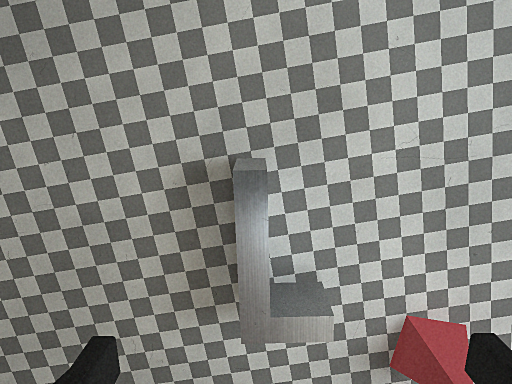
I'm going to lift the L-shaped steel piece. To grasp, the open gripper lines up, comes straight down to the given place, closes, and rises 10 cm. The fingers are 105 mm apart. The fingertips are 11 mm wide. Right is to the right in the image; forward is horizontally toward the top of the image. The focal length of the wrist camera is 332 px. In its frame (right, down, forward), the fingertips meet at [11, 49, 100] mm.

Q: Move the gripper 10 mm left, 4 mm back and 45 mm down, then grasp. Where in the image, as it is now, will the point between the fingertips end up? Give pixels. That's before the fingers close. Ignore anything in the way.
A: [258, 285]

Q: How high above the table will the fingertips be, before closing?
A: 40 mm

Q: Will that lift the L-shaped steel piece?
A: No.

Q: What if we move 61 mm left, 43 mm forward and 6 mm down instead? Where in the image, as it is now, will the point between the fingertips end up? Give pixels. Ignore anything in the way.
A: [81, 213]
